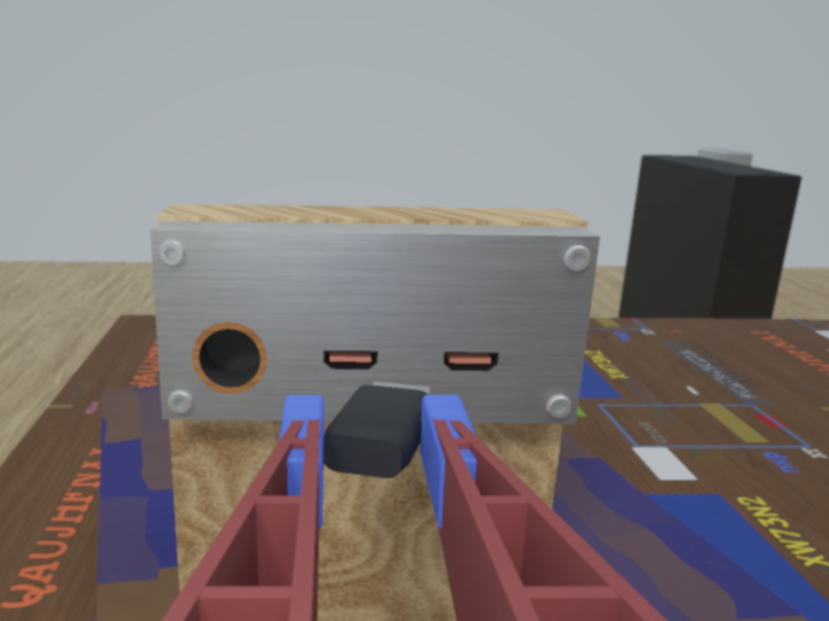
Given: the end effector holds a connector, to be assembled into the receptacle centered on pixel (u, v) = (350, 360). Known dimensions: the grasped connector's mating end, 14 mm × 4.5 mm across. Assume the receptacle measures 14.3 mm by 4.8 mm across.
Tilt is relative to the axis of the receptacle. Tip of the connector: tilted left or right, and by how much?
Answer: Right by 17°
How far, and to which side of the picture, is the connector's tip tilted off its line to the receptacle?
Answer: 17° to the right
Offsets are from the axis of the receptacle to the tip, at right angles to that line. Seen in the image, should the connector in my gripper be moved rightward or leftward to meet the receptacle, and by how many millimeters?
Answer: Leftward, 11.9 mm
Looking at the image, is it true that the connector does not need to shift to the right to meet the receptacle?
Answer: Yes
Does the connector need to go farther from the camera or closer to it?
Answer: Closer to the camera, by 3.5 mm.
